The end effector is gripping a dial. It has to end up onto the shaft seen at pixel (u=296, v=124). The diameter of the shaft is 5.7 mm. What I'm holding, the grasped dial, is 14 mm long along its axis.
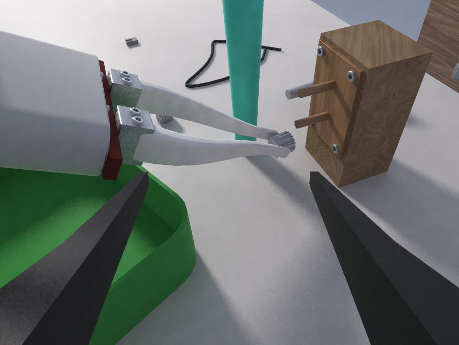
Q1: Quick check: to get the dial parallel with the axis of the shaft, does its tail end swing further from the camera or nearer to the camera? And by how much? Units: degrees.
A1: further, 4 degrees
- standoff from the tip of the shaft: 1 mm
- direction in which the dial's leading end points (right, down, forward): [0.89, -0.35, 0.29]
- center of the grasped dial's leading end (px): [289, 141]
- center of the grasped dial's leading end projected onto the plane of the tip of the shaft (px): [290, 140]
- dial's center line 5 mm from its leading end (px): [283, 143]
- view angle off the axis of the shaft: 65 degrees
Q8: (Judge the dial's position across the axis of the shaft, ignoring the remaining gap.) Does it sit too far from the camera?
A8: Yes.
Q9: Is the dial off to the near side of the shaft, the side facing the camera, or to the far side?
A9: far
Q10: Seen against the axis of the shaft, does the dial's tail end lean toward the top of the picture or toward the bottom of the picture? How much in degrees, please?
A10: down, 4 degrees
